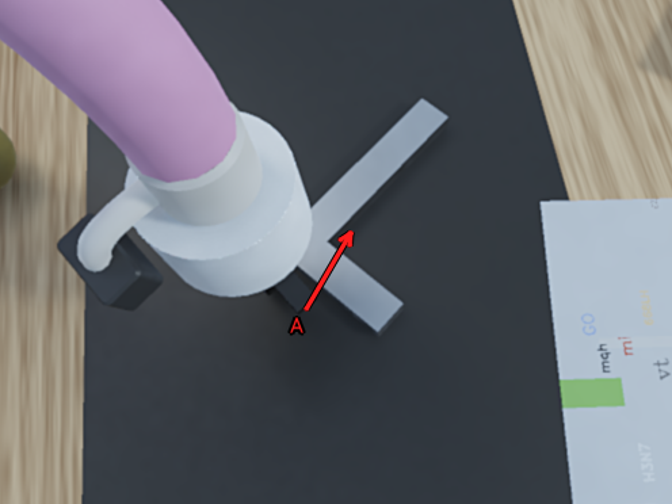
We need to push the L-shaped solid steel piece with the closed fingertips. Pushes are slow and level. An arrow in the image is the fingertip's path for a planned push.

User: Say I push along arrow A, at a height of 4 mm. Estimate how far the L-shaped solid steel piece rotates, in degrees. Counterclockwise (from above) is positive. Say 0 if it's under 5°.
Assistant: 0
